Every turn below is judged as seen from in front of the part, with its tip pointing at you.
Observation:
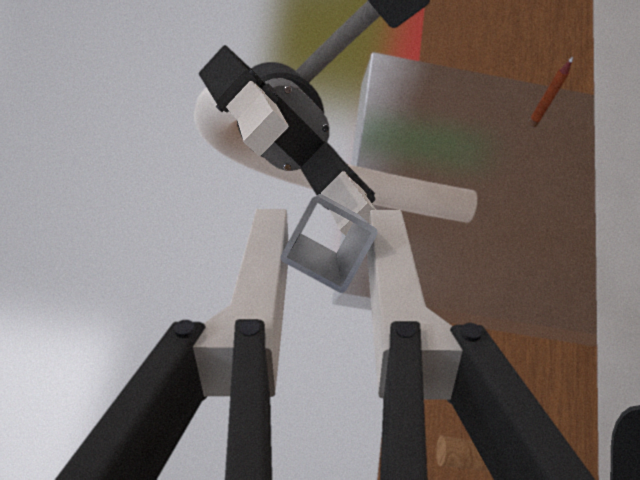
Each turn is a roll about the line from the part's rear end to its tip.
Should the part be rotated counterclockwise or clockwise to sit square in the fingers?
clockwise
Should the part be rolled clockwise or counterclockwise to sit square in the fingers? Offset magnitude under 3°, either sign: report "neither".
clockwise
